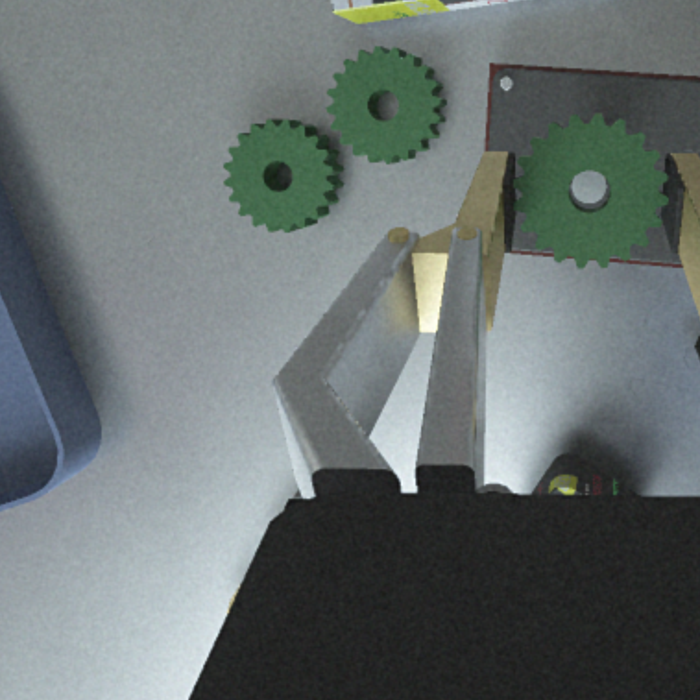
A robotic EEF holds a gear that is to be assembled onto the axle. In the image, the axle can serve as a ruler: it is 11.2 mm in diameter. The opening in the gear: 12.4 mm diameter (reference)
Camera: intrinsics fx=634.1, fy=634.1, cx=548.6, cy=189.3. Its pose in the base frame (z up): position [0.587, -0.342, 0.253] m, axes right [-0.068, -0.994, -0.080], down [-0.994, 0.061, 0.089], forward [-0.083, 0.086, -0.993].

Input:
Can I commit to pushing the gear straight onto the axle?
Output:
Yes. It's lined up and straight, so slide it straight on.

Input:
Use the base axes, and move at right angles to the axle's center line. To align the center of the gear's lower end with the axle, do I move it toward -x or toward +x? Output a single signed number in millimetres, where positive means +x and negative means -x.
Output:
-0.2

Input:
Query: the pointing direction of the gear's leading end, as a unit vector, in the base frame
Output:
[0.00, 0.00, -1.00]

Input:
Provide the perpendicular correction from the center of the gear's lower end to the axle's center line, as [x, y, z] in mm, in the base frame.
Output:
[-0.2, 0.5, 0.0]
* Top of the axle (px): (589, 186)
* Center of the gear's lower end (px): (589, 188)
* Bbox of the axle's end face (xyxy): [571, 169, 606, 203]
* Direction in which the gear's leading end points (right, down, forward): [0.08, -0.09, 0.99]
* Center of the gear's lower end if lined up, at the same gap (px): (588, 189)
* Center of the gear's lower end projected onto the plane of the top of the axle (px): (590, 185)
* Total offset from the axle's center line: 0.5 mm
